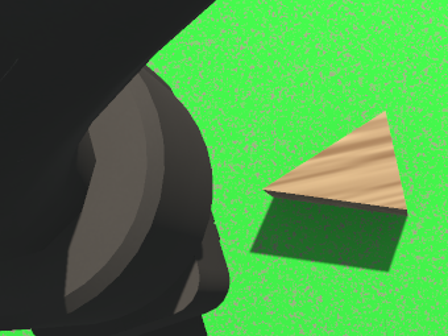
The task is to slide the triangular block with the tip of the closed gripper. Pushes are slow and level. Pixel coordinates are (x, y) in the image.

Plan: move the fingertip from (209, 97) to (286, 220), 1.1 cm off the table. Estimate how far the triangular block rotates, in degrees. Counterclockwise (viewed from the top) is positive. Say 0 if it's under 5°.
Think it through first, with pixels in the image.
In the image, it goes mostly down.
The center of mass is at (353, 174).
The push's line passes left of the center of mass.
Pushing down, left of the center of mass, turns it counterclockwise.
Answer: 33
